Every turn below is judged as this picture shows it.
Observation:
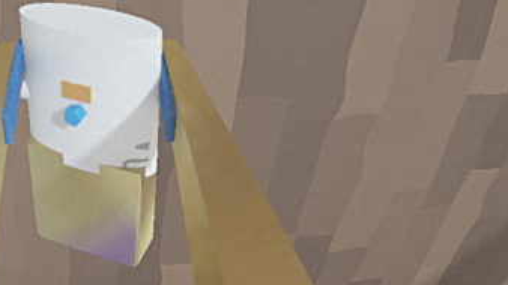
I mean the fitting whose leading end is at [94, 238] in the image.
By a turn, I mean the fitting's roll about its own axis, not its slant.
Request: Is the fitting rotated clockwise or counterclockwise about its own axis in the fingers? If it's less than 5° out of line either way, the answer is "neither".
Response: Clockwise
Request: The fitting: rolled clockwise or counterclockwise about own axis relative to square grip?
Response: Clockwise
